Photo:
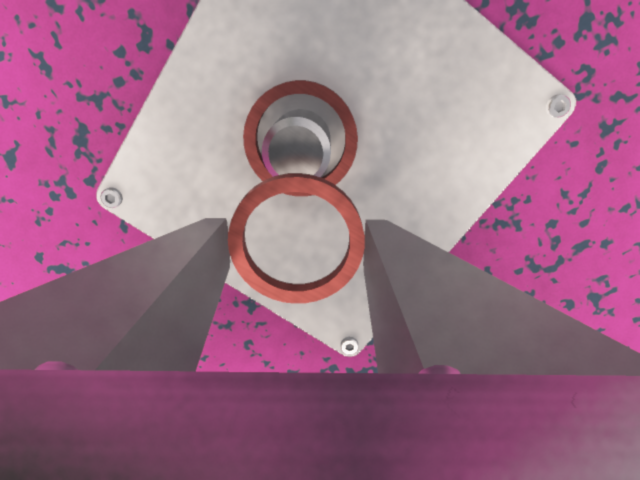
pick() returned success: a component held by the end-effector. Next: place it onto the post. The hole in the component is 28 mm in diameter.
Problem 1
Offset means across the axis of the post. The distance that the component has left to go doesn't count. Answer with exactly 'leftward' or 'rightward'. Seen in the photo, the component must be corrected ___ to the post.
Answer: leftward
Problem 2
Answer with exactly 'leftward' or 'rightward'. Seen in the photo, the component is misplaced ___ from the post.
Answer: rightward
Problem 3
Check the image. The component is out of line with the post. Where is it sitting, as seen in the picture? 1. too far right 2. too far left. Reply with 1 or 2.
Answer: 1
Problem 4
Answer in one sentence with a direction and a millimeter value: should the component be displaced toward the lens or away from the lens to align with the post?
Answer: It should be displaced 20.3 mm toward the lens.
